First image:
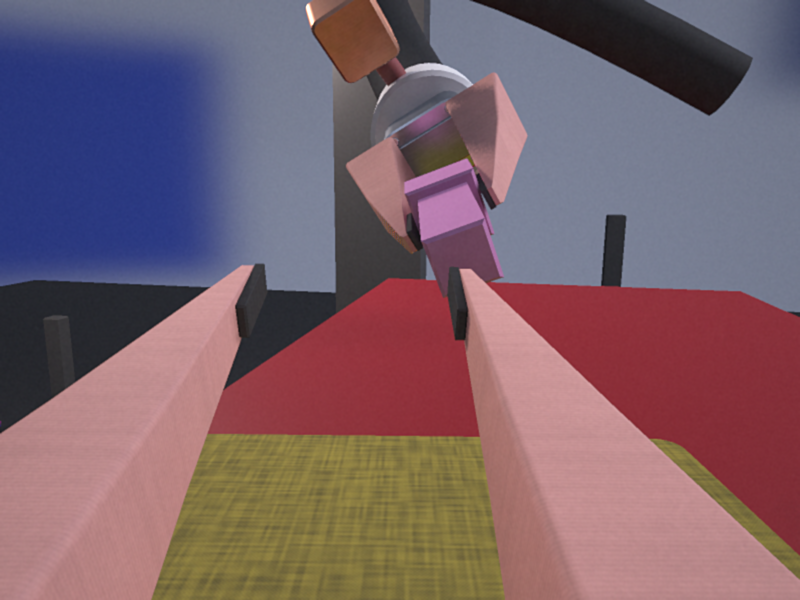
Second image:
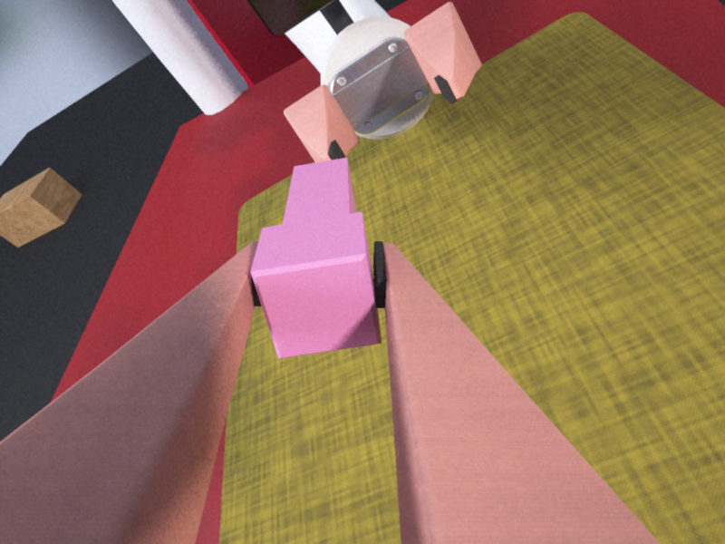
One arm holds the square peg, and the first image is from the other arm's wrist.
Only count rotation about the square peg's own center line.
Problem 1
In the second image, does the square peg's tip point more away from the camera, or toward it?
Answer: Away
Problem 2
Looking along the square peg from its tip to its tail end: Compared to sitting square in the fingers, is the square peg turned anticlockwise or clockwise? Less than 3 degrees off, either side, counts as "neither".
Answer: Clockwise
